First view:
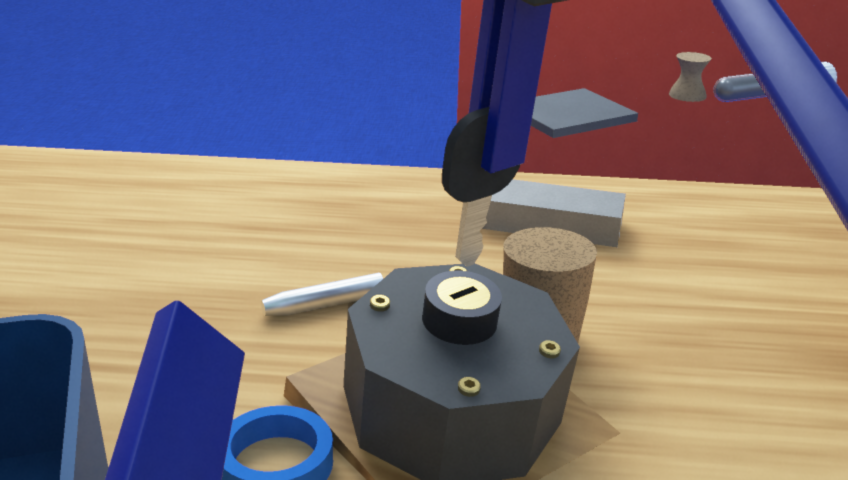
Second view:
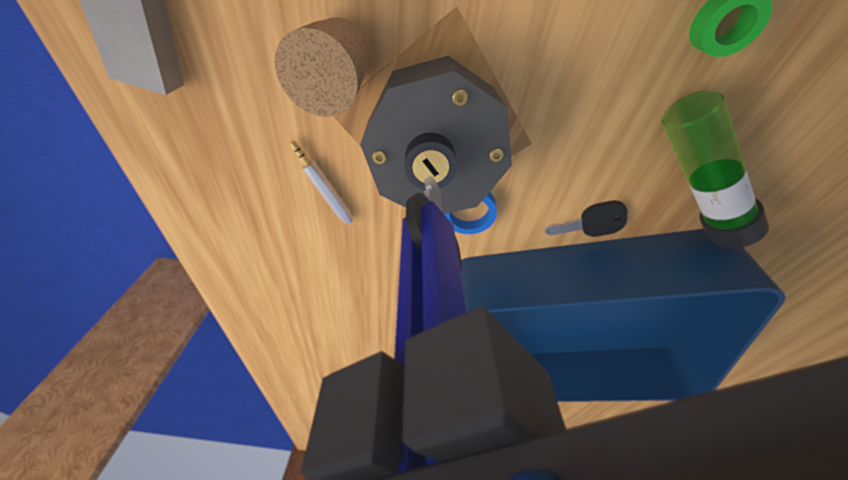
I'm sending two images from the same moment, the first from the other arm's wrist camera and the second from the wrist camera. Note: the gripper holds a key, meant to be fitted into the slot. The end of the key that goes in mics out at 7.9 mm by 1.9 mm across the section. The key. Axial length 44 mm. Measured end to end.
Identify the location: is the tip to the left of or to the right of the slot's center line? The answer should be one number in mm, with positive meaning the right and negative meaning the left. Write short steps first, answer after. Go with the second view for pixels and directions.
Tip at (431, 179), slot at (430, 167)
Gap along the axis ≈ 9.4 mm
Pushed straight in, it lands at (430, 167)
Its miss has a component of 0.1 px to the right
Scale that way ≈ 2.6 px/mm
Offset = 0.1 / 2.6 = 0.0 mm
So: 0.0

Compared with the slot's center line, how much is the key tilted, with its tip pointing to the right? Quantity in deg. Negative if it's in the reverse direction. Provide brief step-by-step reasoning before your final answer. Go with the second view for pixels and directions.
Tip at (431, 179)
10 mm back along its center line: (432, 193)
If it were straight, that would be at (432, 194)
The difference has a component of 0.1 px to the left
At about 2.96 px/mm, that's 0.1 / 2.96 = 0.0 mm
Its back end leans asin(0.0 / 10) = 0° that way
So: 0

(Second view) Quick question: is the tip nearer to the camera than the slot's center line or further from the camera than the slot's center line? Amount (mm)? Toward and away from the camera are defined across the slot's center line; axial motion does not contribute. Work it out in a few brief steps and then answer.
The second view: tip at (431, 179), slot at (430, 167)
The first view: tip at (467, 263), slot at (463, 292)
Let g be the gap along the axis, d the offset away from the second view's camera, and s the offset to the right in the second view
s ≈ 0.0 mm
In the second view it looks 4.3 mm out along the axis: 0.45 g + 0.89 d = 4.3
In the first view it looks 7.5 mm out along the axis: 0.81 g - 0.12 d - 0.58 s = 7.5
Solving: g = 9.3 mm, d = 0.1 mm
So: Further, 0.1 mm

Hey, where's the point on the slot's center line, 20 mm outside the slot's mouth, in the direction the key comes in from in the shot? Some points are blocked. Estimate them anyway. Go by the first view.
(473, 229)

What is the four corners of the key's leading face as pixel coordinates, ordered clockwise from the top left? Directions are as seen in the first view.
(462, 263), (469, 260), (473, 264), (466, 267)

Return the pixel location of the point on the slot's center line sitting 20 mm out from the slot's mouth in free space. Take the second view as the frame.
(432, 194)

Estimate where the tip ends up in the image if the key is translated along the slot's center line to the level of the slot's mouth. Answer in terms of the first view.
(463, 292)
